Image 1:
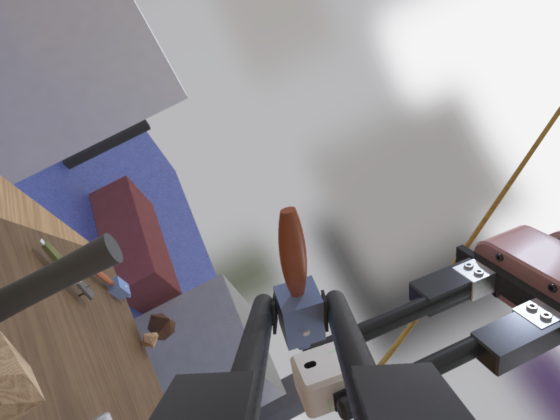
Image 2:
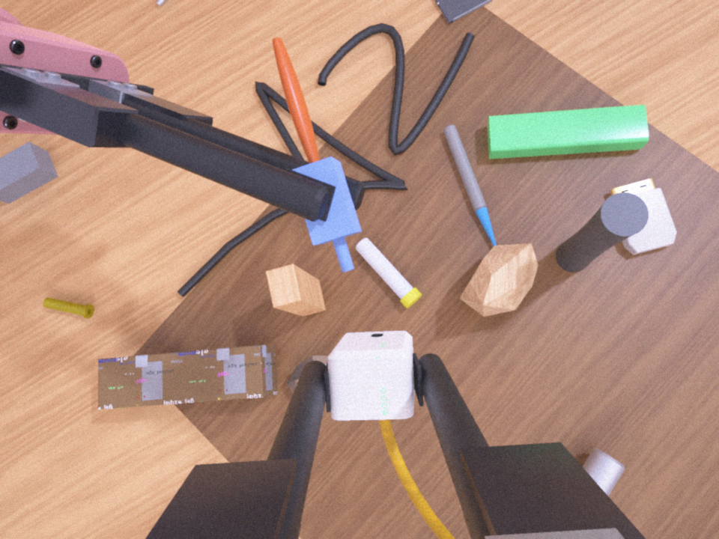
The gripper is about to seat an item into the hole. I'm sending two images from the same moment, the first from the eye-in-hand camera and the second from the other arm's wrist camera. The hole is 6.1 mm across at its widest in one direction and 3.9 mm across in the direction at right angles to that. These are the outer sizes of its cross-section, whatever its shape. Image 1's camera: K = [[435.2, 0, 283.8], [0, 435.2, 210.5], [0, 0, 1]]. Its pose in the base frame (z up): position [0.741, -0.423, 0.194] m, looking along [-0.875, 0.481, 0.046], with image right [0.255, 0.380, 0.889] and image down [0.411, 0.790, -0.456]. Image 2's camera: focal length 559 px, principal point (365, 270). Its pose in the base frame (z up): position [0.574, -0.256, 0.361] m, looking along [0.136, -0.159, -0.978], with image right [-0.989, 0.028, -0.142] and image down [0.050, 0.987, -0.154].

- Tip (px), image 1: (303, 345)
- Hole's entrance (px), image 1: (310, 364)
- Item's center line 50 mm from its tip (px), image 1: (294, 267)
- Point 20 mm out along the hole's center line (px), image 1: (304, 332)
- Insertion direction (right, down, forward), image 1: [0.15, 0.88, 0.46]
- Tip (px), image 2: (348, 270)
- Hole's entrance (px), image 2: (377, 335)
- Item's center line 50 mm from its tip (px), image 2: (302, 121)
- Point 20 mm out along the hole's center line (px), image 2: (373, 273)
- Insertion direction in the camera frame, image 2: [0.06, 0.99, 0.08]
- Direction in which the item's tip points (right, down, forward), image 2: [0.29, 0.95, 0.04]
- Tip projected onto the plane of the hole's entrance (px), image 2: (352, 334)
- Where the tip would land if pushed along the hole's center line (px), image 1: (310, 380)
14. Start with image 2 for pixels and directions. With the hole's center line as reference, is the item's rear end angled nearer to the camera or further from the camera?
Further
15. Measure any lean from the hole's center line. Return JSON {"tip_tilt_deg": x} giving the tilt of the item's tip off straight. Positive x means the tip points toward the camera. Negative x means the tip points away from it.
{"tip_tilt_deg": 2}
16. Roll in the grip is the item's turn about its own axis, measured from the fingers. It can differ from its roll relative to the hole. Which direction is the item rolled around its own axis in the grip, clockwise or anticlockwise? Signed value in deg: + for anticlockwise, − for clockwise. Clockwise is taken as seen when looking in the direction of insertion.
15
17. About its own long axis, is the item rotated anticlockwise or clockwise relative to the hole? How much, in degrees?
Clockwise, 2°
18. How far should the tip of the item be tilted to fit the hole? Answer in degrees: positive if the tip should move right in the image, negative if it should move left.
-14°
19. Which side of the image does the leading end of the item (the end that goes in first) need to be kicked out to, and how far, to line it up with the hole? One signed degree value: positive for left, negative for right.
14°
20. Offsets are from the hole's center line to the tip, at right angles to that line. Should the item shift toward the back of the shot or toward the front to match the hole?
Toward the front
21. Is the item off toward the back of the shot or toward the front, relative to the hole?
Toward the back
